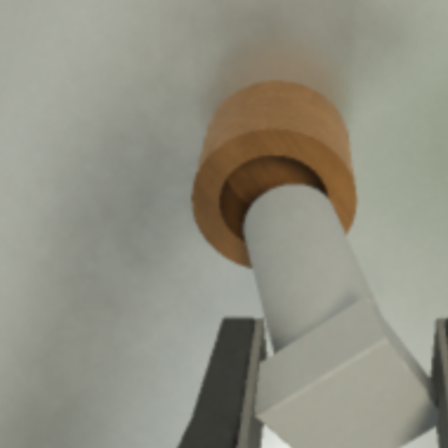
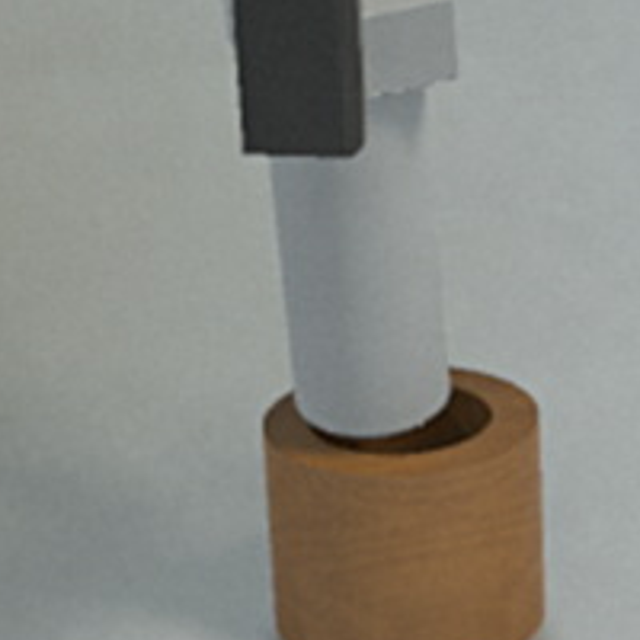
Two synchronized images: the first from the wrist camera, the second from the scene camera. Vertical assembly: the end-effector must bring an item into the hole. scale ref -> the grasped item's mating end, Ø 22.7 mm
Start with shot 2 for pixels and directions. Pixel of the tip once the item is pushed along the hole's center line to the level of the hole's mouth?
(374, 426)
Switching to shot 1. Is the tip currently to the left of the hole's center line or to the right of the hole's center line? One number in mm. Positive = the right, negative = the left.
4
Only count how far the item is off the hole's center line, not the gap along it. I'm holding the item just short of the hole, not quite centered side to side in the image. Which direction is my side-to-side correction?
Leftward.
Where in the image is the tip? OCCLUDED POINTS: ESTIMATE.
(289, 222)
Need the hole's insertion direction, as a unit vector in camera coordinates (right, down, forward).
[-0.06, -0.64, 0.76]
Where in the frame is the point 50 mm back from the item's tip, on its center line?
(334, 353)
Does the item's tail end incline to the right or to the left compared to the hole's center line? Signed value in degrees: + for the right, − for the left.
10
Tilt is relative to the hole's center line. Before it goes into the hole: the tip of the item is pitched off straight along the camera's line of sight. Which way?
Away from the lens
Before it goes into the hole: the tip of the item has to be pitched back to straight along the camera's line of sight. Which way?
Toward the lens
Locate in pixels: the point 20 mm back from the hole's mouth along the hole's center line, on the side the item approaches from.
(271, 249)
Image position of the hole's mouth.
(274, 204)
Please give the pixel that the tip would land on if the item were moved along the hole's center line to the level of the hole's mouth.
(289, 214)
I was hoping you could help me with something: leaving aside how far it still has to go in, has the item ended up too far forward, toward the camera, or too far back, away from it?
back
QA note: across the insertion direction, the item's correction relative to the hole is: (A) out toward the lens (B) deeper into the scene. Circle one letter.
A
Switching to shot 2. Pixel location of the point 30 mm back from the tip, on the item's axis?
(356, 222)
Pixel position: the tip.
(373, 400)
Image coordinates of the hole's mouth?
(400, 417)
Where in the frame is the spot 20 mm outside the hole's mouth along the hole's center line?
(393, 291)
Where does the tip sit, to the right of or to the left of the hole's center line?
Left
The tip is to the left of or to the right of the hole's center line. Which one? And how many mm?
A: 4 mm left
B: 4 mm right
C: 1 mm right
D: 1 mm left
A
